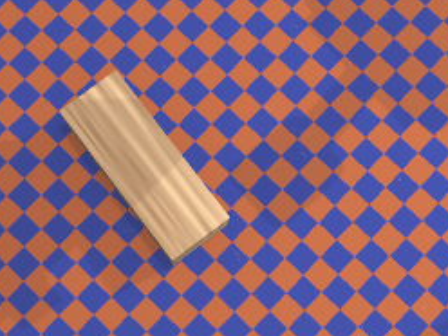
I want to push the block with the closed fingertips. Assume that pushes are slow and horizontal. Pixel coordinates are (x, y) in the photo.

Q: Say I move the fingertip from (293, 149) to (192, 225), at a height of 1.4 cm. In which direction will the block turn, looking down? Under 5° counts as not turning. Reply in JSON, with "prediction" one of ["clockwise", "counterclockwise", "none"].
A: {"prediction": "clockwise"}
